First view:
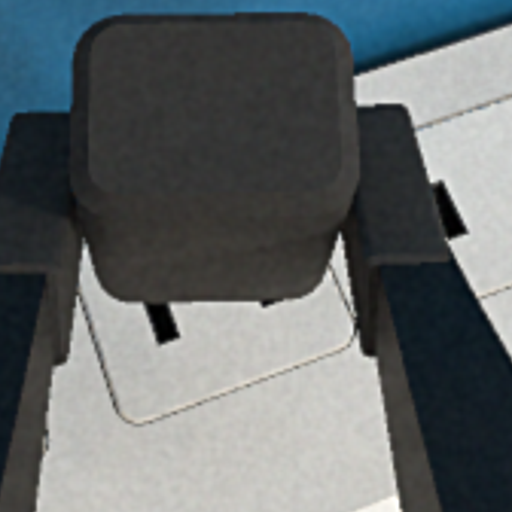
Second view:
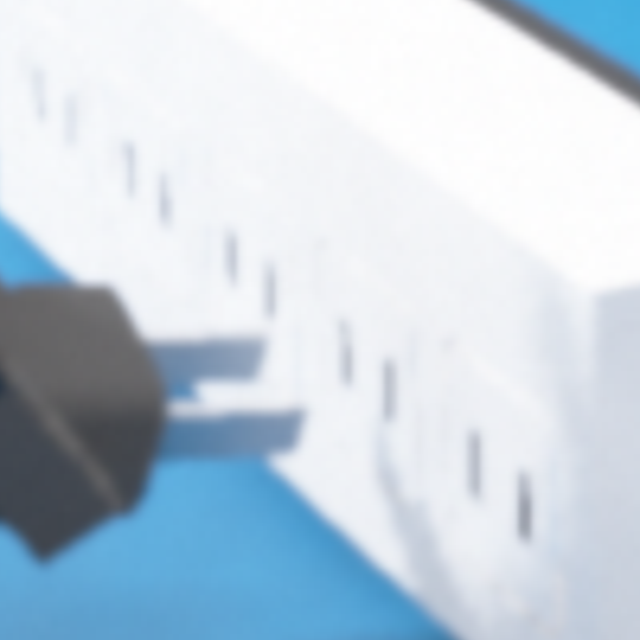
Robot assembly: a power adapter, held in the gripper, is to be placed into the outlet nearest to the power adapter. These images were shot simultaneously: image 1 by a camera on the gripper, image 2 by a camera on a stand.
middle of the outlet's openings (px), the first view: [210, 293]
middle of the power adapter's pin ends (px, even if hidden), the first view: [208, 260]
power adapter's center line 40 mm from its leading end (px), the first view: [212, 144]
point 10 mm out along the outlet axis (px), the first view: [208, 258]
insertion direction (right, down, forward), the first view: [0.00, 0.59, 0.81]
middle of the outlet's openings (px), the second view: [367, 372]
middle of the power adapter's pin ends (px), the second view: [284, 390]
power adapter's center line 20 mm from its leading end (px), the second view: [105, 398]
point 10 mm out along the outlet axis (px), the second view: [278, 390]
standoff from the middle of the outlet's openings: 9.3 mm
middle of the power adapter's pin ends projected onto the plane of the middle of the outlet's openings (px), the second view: [367, 373]
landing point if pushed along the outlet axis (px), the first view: [210, 293]
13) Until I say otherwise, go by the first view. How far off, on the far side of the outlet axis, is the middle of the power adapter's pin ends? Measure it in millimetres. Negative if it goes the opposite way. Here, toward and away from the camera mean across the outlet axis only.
0.1
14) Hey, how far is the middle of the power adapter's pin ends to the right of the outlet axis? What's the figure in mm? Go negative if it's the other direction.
0.0
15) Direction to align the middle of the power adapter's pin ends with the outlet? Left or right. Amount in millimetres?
0.0 mm
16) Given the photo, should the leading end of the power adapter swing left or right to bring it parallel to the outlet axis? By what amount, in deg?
right, 1°
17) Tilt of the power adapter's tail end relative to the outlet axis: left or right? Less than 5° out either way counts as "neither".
neither
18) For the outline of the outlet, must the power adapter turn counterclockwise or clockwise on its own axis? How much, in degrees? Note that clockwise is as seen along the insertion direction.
counterclockwise, 19°
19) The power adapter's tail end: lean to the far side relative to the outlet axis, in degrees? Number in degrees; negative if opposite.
-9
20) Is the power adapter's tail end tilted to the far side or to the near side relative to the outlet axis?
near side
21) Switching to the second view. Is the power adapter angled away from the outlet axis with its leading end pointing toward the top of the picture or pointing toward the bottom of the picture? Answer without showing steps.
down
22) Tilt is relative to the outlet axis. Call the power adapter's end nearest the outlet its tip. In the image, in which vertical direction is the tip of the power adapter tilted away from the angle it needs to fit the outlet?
Down
